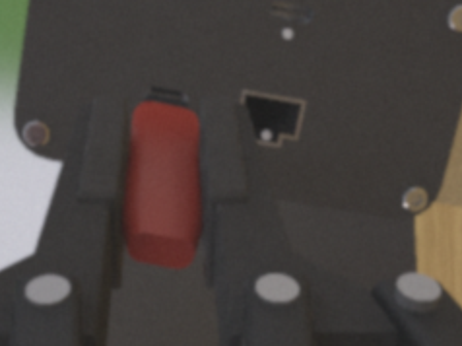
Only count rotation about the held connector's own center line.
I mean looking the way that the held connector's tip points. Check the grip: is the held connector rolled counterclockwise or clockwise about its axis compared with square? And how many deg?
clockwise, 12.6°
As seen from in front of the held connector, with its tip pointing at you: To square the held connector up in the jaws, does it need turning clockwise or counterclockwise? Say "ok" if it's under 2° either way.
clockwise
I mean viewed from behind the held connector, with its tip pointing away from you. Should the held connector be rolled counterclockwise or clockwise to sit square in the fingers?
counterclockwise
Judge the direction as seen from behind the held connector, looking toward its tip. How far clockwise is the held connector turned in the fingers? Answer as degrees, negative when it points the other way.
12.6
